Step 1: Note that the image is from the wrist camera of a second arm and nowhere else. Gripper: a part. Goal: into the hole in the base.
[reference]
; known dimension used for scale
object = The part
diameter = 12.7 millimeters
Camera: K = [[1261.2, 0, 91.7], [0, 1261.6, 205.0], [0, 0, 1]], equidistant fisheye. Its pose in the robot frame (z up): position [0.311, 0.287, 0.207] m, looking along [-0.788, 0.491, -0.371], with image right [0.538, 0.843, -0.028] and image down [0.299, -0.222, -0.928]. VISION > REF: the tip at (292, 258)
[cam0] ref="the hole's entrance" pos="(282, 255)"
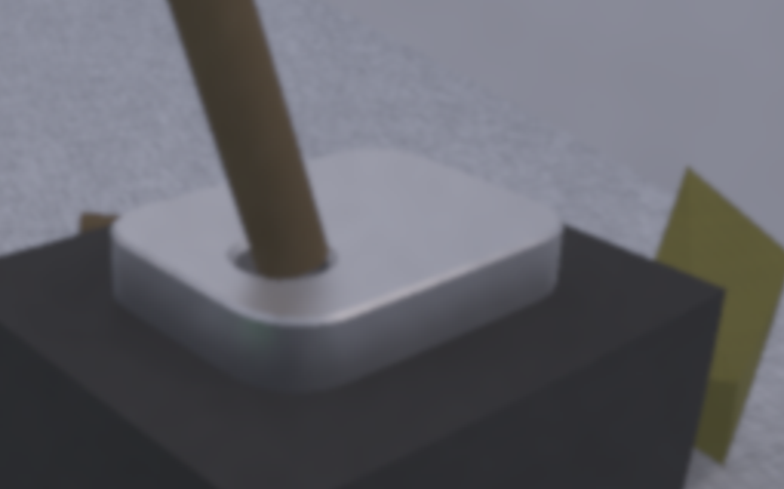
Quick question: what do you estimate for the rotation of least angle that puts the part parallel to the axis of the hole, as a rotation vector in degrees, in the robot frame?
[-17, 5, 0]
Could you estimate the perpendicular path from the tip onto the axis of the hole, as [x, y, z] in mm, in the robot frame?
[-5.1, 2.3, 0.0]
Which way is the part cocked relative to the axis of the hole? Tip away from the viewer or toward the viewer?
away
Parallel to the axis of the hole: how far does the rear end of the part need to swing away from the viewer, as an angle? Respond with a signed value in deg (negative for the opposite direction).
8
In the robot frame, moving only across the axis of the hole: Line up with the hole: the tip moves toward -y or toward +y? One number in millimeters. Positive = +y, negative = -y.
2.3
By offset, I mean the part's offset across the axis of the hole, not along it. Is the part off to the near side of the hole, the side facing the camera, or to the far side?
near
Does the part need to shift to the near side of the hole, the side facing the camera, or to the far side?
far
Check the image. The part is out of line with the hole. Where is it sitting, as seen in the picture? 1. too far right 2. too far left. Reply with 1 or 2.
1
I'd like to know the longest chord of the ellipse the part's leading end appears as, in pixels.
77
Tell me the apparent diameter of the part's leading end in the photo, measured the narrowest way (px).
39
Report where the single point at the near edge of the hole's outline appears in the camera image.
(281, 276)
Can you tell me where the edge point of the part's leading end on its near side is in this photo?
(293, 278)
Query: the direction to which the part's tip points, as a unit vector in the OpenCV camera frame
[0.33, 0.84, 0.43]
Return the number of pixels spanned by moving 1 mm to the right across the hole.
5.9
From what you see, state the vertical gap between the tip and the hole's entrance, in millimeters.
2.1
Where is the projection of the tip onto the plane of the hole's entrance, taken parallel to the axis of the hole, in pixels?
(291, 269)
